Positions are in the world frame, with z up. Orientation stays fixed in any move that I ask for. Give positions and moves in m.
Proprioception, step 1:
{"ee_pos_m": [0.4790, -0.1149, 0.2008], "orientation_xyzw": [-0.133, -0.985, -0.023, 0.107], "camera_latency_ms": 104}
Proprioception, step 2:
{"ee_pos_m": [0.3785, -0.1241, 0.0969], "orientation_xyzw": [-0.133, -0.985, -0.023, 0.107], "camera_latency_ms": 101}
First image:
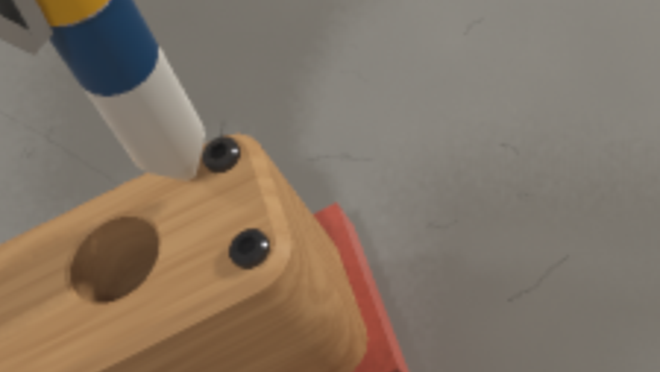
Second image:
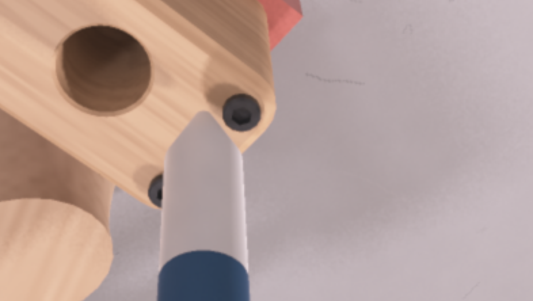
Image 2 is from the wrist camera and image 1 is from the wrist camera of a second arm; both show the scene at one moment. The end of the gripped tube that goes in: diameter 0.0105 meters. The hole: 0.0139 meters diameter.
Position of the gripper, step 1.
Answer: [0.4790, -0.1149, 0.2008]

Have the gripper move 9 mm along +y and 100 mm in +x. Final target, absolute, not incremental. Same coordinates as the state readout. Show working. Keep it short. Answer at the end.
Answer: Now at [0.3785, -0.1241, 0.0969]
Move by [0.1000, 0.0090, 0.0000]
x: 0.3785 + 0.1000 = 0.4785
y: -0.1241 + 0.0090 = -0.1151
z: 0.0969 + 0.0000 = 0.0969
Answer: [0.4785, -0.1151, 0.0969]

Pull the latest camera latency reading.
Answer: 101 ms
